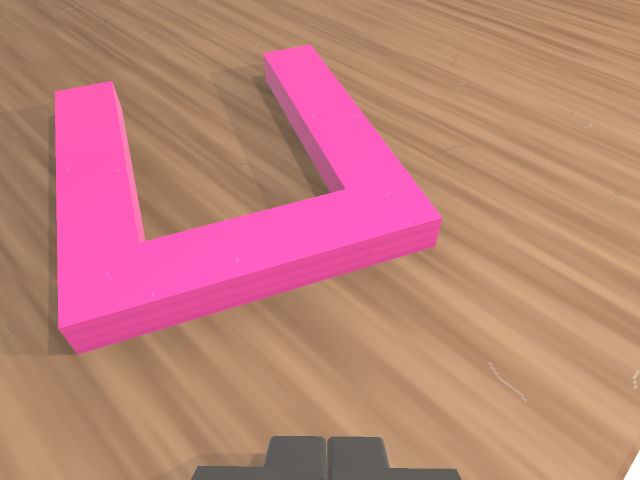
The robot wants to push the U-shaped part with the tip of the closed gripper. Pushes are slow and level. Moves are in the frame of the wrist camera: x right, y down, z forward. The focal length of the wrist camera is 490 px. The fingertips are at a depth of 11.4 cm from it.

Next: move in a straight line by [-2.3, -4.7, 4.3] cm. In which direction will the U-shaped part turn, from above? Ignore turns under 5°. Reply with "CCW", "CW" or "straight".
straight

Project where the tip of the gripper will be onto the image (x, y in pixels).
[251, 249]

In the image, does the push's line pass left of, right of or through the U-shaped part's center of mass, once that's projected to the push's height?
Through it

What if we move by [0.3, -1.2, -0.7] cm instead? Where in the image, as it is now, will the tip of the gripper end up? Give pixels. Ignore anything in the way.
[339, 416]

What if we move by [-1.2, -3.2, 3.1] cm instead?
[284, 303]

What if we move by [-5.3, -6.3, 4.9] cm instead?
[164, 202]
